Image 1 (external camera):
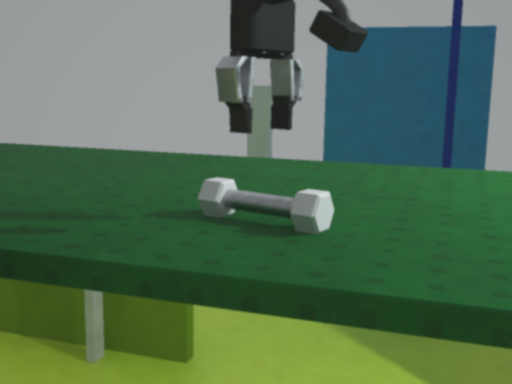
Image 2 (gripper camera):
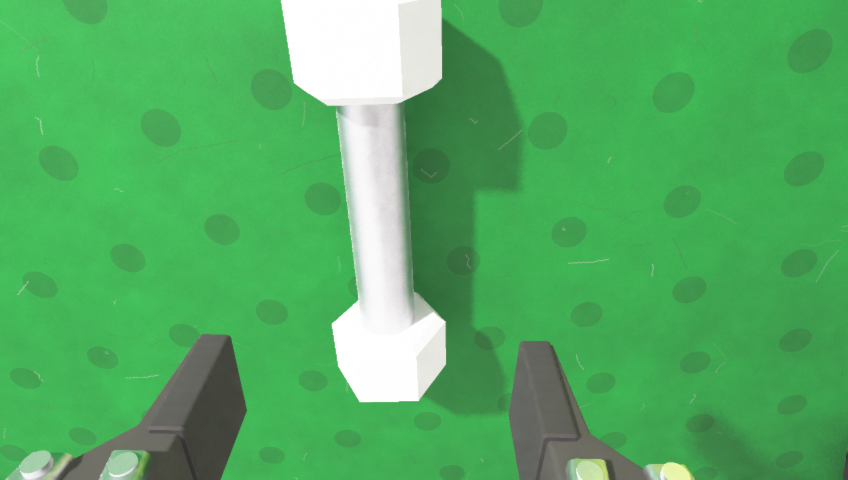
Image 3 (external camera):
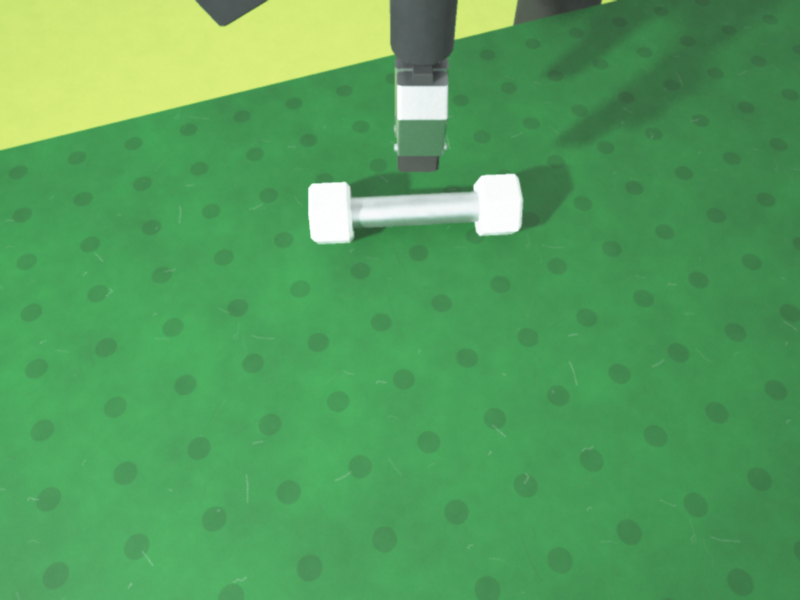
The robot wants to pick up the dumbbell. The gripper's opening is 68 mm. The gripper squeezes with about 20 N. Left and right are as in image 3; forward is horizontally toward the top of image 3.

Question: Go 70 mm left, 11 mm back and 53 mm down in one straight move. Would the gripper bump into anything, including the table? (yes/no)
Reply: no
